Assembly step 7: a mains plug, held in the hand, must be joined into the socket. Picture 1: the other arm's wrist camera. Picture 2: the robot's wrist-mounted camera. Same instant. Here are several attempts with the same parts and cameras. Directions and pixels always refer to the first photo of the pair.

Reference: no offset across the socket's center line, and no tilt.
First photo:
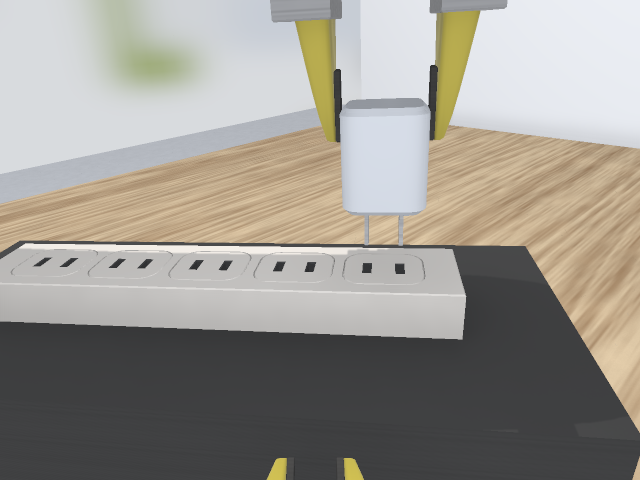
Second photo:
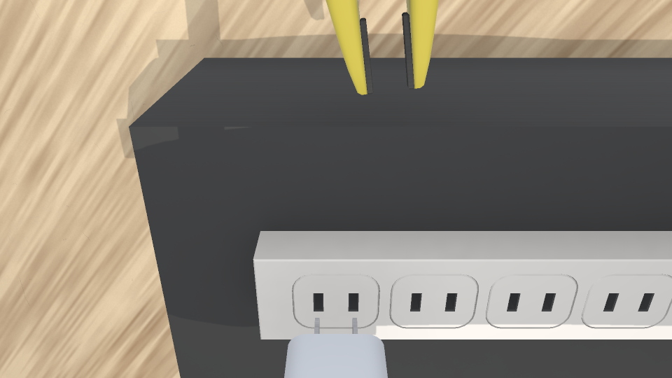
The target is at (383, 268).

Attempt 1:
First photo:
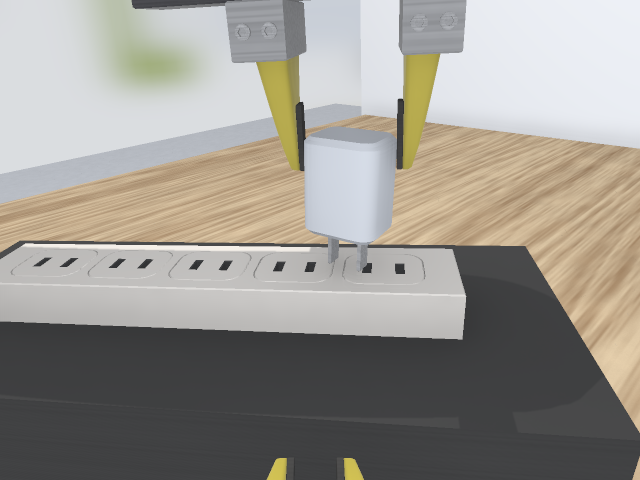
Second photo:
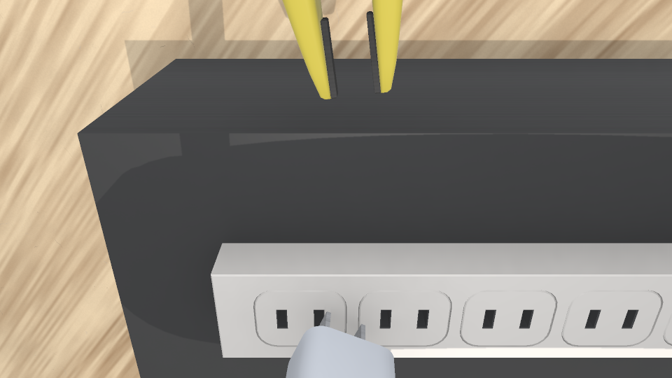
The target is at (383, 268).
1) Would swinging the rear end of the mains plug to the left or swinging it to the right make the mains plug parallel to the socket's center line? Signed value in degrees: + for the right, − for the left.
-3
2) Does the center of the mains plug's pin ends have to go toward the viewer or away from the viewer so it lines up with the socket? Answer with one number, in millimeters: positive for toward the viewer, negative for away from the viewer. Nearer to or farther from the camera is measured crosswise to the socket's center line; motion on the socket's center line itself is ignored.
2.2
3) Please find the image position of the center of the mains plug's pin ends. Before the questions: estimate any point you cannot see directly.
(347, 264)
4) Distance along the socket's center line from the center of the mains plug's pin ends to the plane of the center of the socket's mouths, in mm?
0.5 mm

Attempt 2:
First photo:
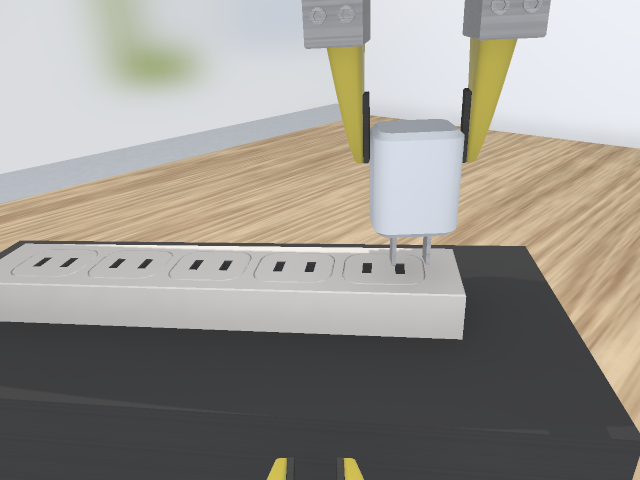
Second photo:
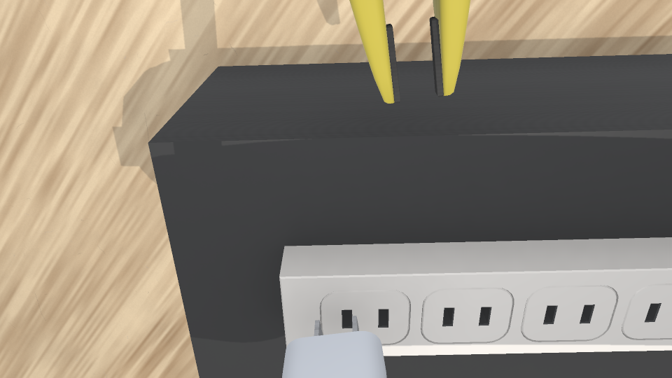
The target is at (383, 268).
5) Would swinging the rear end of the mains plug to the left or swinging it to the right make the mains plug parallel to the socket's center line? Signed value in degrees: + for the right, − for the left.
-1
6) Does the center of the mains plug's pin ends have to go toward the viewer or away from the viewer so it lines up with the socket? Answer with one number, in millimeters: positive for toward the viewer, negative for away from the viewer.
-0.8
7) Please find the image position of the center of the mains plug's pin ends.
(409, 261)
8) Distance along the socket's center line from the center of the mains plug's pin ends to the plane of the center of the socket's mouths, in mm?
3.6 mm

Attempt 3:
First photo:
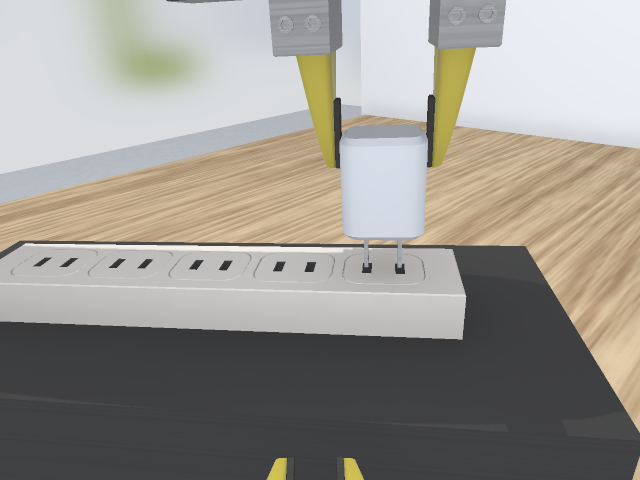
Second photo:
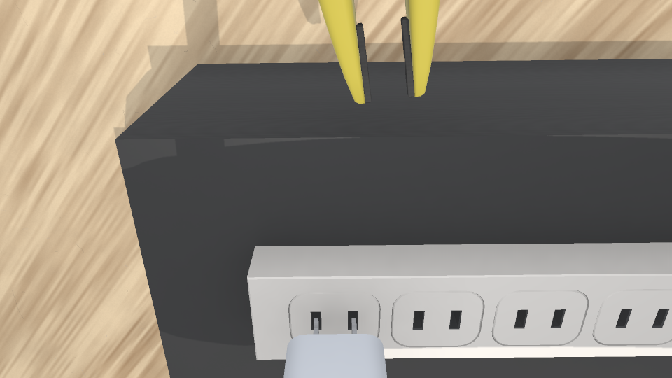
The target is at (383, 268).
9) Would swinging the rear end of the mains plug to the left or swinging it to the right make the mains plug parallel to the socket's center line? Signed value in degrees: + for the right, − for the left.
0
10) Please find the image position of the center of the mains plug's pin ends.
(382, 264)
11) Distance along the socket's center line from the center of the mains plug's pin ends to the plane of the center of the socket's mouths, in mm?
1.7 mm

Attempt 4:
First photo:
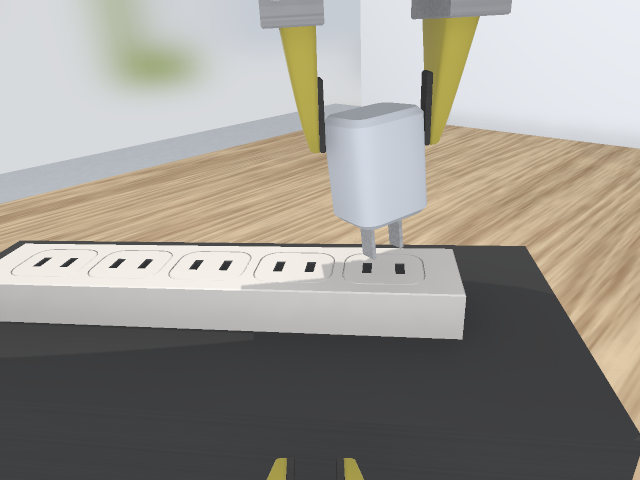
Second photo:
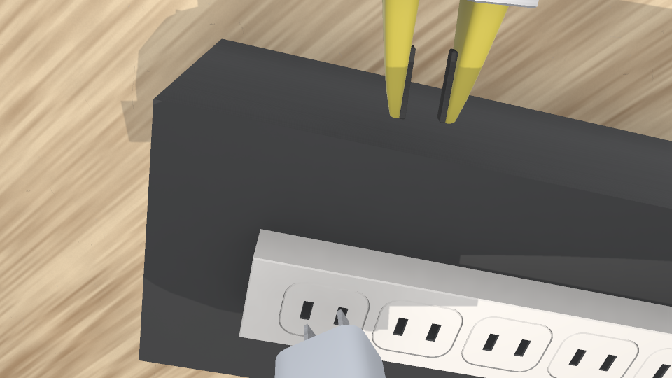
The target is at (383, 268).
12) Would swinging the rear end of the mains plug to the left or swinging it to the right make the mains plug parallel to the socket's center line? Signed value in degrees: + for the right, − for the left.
4
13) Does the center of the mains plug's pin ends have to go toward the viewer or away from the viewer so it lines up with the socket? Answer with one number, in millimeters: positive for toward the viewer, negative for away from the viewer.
-4.8
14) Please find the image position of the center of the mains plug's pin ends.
(383, 251)
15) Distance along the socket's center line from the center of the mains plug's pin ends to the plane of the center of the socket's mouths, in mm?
9.8 mm
